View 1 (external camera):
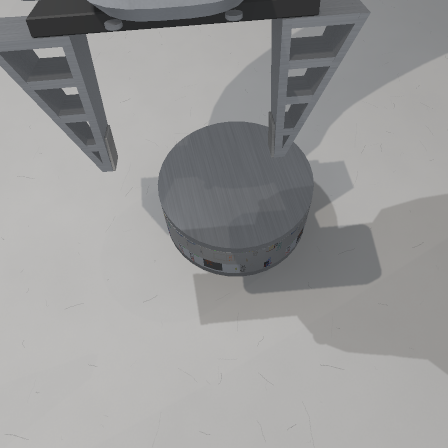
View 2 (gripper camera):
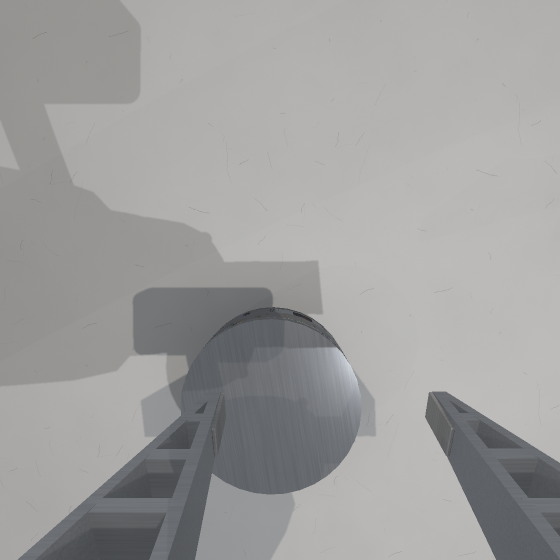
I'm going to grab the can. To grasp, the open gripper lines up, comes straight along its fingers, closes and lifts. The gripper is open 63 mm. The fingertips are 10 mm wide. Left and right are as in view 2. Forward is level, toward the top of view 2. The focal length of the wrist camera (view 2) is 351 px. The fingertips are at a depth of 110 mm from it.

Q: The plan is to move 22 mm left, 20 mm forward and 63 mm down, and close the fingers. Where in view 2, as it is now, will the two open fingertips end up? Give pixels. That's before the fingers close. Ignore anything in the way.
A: [200, 310] and [329, 309]

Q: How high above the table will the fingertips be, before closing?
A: 24 mm

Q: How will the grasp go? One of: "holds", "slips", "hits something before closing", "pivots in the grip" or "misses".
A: slips

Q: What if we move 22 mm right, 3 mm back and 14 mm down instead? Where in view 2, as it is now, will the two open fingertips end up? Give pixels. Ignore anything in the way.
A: [294, 395] and [474, 395]
